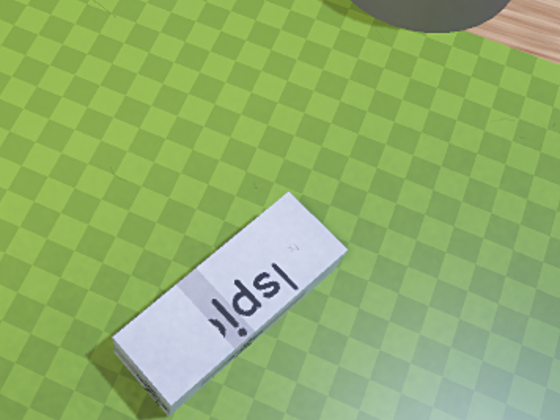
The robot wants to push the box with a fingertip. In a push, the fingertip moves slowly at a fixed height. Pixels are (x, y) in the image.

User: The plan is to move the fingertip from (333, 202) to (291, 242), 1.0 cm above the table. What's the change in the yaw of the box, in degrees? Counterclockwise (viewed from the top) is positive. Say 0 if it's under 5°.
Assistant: 0
